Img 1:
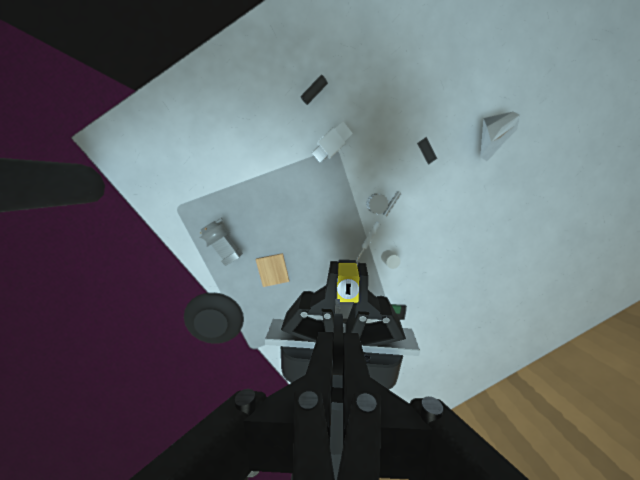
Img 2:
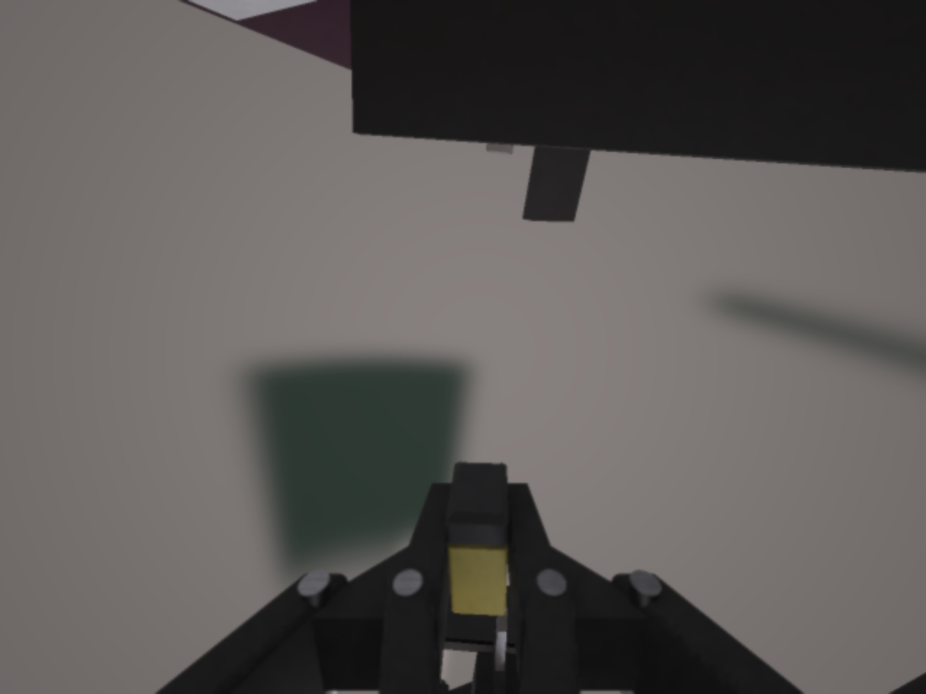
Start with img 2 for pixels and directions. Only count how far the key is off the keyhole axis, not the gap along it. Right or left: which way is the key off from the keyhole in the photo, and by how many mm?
Right, 6 mm

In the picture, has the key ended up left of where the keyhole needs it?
No

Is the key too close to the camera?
No.

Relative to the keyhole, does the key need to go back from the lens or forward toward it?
Forward toward the lens, 1 mm.

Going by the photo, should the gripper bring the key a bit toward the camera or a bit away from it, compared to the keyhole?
A bit toward the camera, 1 mm.

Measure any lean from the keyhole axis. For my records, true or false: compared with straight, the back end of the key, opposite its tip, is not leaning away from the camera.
True

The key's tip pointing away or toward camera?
away

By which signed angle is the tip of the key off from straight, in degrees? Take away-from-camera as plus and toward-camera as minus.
+2°
